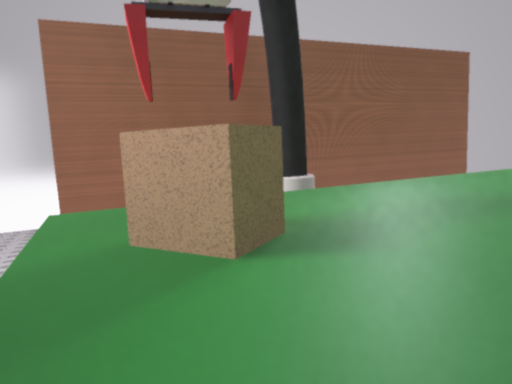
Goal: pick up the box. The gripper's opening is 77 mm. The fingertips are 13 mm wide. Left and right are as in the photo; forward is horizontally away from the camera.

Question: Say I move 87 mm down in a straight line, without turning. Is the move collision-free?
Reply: No.
